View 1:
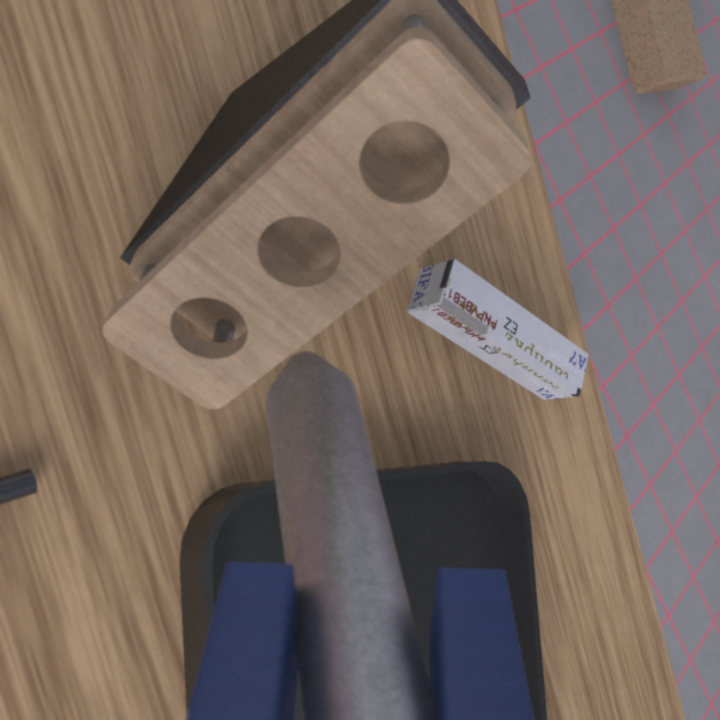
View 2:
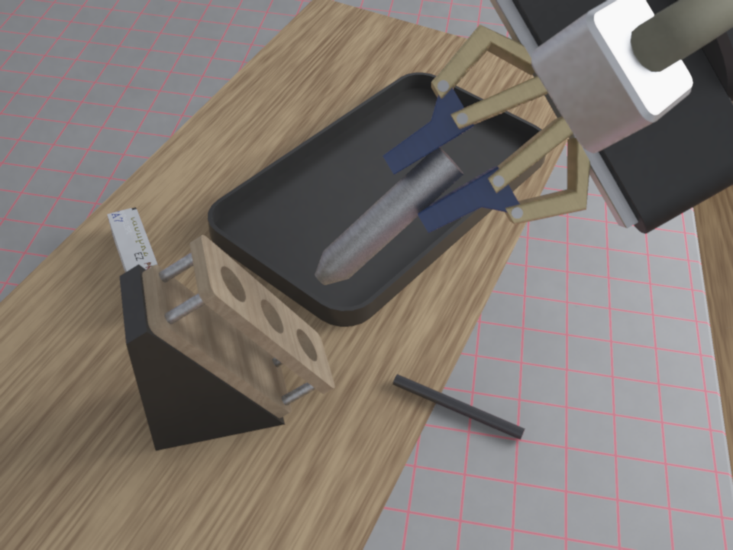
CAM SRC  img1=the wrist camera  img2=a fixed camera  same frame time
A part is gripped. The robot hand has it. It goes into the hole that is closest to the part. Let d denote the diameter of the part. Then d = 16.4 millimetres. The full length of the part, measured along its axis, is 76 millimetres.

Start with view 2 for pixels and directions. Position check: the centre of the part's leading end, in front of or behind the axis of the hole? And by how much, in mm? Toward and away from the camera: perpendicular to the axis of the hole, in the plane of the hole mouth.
behind, 9 mm
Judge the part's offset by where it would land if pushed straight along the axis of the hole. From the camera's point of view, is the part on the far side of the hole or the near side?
The far side
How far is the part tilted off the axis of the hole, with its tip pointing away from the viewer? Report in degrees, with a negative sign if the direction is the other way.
1
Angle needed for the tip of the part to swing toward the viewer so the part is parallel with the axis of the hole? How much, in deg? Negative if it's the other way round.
1
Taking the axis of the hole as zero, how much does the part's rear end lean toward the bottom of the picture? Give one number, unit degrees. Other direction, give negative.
-11
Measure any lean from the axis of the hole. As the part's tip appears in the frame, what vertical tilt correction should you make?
Tip tilted up
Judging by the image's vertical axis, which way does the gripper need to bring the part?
Down
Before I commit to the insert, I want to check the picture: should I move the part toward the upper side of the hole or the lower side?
Move it toward the lower side in the picture.
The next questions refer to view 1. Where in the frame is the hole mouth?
x=299, y=252
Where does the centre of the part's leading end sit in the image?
x=304, y=364
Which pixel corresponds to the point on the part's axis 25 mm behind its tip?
x=322, y=461
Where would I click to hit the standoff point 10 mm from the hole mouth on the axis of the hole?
x=294, y=280
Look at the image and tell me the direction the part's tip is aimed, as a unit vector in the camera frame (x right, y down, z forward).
[-0.17, -0.63, 0.75]
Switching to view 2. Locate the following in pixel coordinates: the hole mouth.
x=272, y=316
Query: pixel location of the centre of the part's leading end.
x=320, y=279
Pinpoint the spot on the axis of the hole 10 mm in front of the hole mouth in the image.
x=291, y=305
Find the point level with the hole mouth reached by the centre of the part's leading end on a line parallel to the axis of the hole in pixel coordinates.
x=274, y=306
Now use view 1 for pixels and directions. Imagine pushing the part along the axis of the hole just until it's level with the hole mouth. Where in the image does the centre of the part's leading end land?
x=314, y=289
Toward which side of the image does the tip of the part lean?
Left
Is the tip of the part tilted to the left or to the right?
The tip is tilted to the left.
